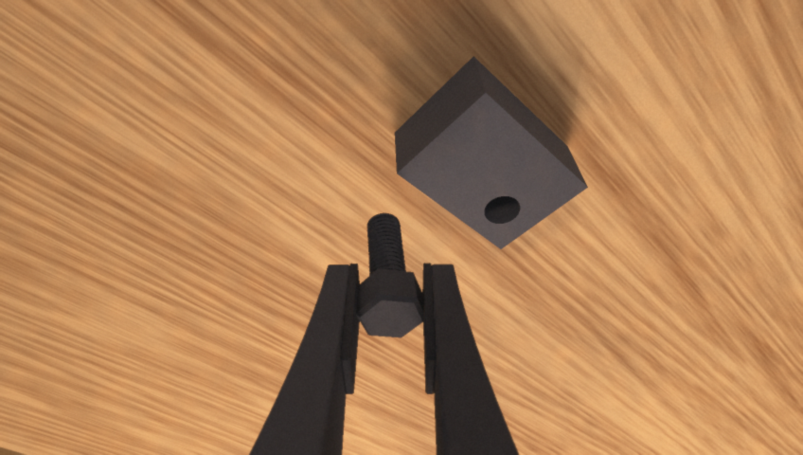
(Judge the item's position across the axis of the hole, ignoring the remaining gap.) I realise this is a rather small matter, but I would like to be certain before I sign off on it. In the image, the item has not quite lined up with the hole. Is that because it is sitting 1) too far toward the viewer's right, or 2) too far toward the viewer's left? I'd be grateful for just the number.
2

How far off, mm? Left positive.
35.8 mm

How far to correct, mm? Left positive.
-35.8 mm

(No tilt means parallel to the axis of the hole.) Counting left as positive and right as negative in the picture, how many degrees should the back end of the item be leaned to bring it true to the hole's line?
2°

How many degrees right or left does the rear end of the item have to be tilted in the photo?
2° left.

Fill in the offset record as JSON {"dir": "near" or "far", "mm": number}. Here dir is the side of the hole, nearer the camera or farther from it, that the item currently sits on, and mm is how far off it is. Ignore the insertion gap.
{"dir": "near", "mm": 8.0}
